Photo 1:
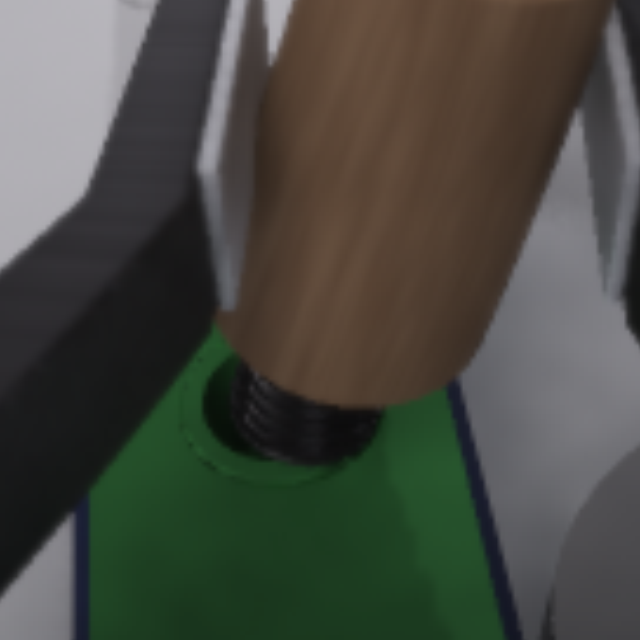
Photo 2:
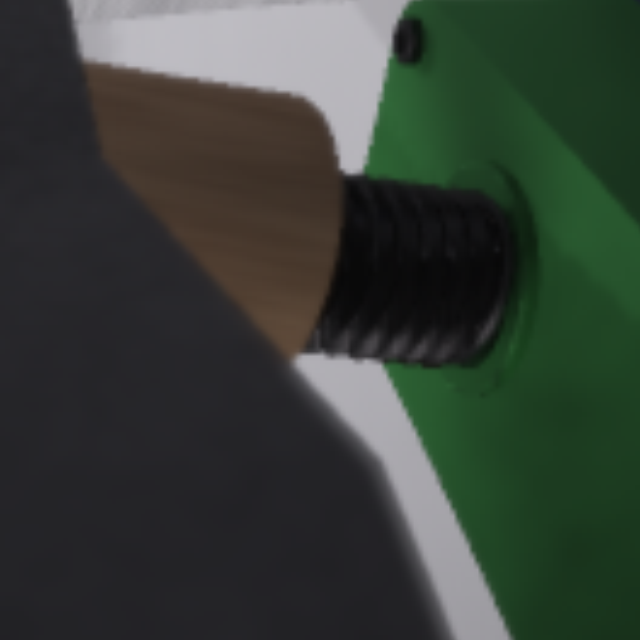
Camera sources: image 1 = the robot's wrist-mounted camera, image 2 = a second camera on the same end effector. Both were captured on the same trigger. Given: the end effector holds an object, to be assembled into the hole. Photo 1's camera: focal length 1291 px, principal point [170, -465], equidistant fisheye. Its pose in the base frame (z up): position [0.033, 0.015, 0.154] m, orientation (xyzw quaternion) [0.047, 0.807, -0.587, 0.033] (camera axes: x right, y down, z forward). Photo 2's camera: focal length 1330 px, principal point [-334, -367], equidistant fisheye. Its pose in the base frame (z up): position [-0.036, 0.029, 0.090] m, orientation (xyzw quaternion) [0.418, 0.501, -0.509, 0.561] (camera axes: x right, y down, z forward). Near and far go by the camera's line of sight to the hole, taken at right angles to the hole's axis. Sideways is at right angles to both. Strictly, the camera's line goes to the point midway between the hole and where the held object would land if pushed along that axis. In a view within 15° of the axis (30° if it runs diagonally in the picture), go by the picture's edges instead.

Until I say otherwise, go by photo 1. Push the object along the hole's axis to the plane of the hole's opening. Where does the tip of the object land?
[303, 418]
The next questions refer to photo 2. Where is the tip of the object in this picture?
[464, 280]
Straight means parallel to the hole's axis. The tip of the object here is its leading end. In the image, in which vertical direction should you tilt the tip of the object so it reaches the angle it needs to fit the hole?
Up
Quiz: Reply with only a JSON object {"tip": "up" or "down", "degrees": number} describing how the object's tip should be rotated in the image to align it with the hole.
{"tip": "up", "degrees": 9}
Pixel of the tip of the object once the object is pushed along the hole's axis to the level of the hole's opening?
[486, 278]
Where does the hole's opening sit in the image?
[468, 279]
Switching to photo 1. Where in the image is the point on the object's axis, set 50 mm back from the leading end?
[426, 80]
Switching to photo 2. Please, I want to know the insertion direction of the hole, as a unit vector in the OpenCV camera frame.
[0.99, 0.04, -0.15]
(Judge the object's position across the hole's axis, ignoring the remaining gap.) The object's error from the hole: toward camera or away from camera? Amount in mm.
Toward camera, 3.7 mm.
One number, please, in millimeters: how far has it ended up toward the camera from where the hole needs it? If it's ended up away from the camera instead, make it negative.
+3.7 mm
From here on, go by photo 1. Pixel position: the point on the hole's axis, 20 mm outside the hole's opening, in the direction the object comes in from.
[269, 289]
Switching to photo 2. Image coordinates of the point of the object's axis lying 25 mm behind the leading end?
[221, 246]
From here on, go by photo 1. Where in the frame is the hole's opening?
[280, 398]
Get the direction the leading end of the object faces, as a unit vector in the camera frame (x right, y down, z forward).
[-0.13, 0.93, 0.35]
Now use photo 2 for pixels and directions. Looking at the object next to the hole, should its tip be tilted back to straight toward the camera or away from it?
Its tip should be tilted back toward the camera.
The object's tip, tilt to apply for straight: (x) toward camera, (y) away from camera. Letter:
x
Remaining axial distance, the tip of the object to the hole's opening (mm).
2.2 mm
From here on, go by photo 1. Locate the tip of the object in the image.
[302, 407]
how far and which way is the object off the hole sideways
2.1 mm right
